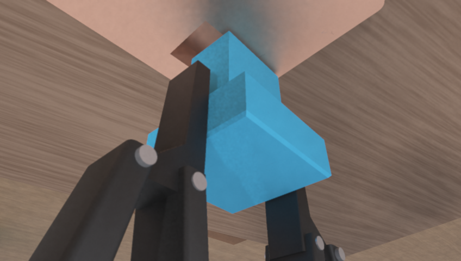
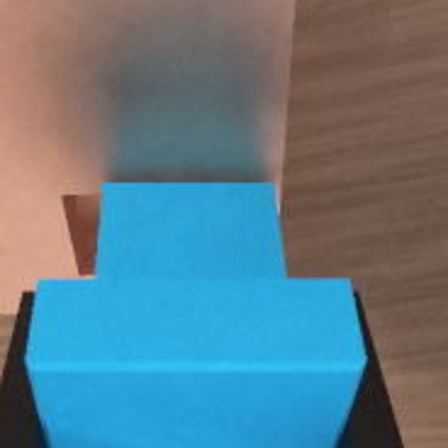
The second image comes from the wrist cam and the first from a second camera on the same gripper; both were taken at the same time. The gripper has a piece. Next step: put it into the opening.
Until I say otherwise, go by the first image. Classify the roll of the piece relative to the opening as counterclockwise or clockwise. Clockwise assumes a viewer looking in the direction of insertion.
Clockwise
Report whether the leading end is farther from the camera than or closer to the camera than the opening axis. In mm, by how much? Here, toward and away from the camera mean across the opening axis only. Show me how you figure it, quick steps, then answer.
The first image: leading end at (236, 66), opening at (217, 61)
The second image: leading end at (187, 220), opening at (151, 234)
Let g be the gap along the axis, d the offset away from the first image's camera, and s the offset to the right in the first image
s ≈ 7.9 mm
In the first image it looks 1.8 mm out along the axis: 0.65 g + 0.76 d - 0.03 s = 1.8
In the second image it looks 7.1 mm across the axis (right is positive): 0.76 d + 0.65 s = 7.1
Solving: g = 0.1 mm, d = 2.6 mm
Answer: Farther, 2.6 mm
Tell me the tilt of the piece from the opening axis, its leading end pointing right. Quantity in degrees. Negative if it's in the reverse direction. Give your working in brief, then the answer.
Leading end at (236, 66)
50 mm back along its center line: (237, 164)
If it were straight, that would be at (237, 164)
The difference has a component of 0.0 px right
At about 2.92 px/mm, that's 0.0 / 2.92 = 0.0 mm
Its tail end leans asin(0.0 / 50) = 0° that way
Answer: 0
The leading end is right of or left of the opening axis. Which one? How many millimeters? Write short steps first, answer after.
Leading end at (236, 66), opening at (217, 61)
Gap along the axis ≈ 0.1 mm
Pushed straight in, it lands at (236, 65)
Its miss has a component of 18.3 px right
Scale that way ≈ 2.33 px/mm
Offset = 18.3 / 2.33 = 7.9 mm
Answer: Right, 7.9 mm
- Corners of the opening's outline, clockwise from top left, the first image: (169, 53), (205, 20), (263, 68), (227, 93)
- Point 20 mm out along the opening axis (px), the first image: (216, 95)
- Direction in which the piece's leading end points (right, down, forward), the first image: [0.00, -0.79, 0.61]
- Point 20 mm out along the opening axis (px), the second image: (150, 307)
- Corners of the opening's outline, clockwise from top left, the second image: (60, 195), (234, 187), (233, 269), (79, 276)
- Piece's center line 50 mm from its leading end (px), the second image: (191, 431)
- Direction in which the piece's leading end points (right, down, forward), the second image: [0.00, -0.79, 0.61]
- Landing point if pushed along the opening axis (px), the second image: (187, 219)
